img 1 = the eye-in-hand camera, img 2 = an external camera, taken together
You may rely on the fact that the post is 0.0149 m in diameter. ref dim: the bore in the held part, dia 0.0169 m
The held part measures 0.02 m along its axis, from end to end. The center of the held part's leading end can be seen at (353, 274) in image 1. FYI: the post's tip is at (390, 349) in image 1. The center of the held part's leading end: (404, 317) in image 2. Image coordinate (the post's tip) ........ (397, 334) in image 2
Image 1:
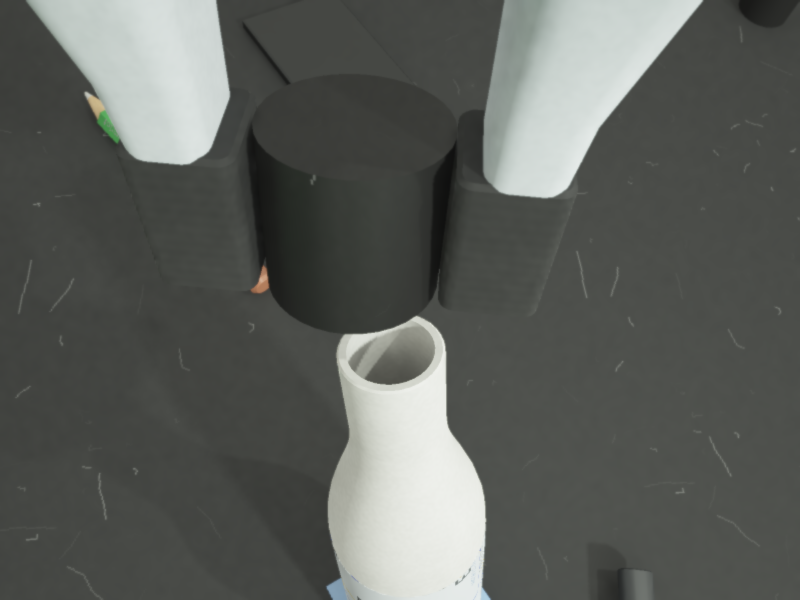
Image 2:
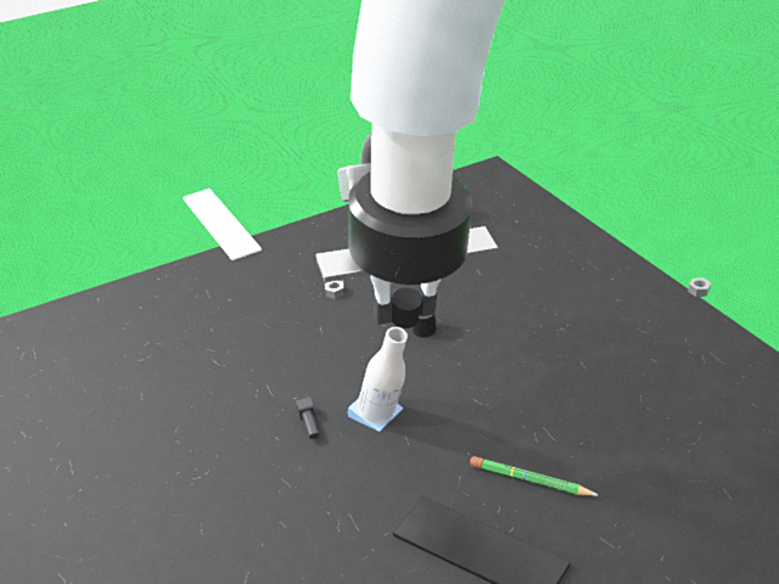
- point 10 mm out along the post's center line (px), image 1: (385, 297)
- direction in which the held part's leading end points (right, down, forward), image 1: [-0.06, 0.71, 0.70]
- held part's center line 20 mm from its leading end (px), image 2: (407, 298)
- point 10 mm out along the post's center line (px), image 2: (399, 325)
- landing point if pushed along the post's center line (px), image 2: (400, 332)
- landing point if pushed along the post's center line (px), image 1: (365, 361)
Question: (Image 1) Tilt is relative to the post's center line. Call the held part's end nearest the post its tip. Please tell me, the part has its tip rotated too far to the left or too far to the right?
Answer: Too far to the left.
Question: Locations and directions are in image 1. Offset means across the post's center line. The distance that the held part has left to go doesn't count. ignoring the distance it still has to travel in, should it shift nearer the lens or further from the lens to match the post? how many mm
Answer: further from the lens, 2 mm
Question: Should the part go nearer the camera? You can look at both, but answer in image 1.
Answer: No
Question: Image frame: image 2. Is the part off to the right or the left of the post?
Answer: It's off to the right.
